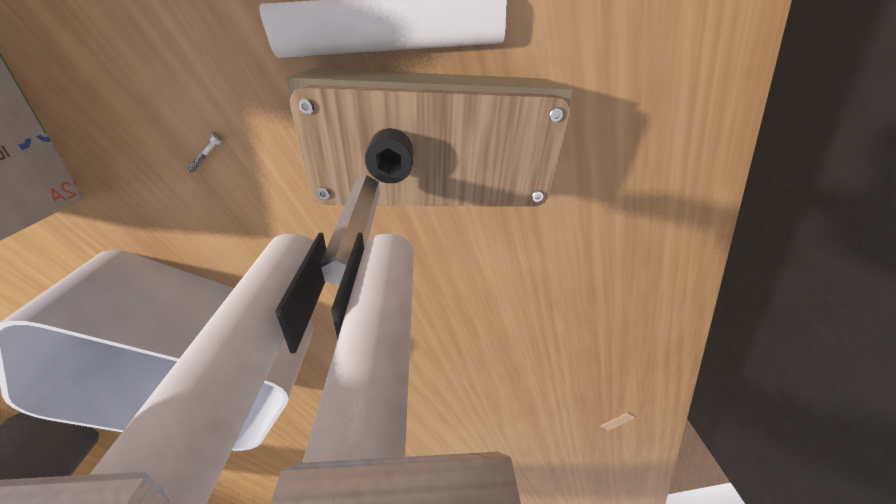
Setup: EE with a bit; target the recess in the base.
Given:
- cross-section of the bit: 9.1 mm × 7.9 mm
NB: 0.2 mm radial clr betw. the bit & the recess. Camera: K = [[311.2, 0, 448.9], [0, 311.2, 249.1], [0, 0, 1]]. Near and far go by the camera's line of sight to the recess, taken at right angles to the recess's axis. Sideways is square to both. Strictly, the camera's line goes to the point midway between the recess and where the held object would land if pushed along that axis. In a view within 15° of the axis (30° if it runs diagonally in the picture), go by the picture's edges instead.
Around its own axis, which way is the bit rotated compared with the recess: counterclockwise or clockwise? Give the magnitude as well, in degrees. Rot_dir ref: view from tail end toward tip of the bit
0°
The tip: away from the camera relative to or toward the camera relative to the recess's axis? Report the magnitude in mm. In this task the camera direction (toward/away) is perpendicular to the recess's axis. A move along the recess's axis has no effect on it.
10.4 mm away
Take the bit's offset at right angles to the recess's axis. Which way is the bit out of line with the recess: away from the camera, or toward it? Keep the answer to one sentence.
It is out of line away from the camera.
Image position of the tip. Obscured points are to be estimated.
[368, 186]
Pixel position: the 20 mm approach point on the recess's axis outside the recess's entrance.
[382, 185]
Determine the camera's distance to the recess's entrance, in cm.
11.3 cm
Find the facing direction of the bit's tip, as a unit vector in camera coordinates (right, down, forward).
[-0.07, -0.58, 0.81]
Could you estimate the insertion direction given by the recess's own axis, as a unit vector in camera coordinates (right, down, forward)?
[-0.07, -0.58, 0.81]
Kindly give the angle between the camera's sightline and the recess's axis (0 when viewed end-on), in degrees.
20
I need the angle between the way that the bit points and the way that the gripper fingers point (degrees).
3
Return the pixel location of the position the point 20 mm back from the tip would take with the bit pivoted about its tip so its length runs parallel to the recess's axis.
[358, 214]
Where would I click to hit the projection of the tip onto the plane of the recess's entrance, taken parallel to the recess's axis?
[369, 183]
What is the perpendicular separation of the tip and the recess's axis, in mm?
11.2
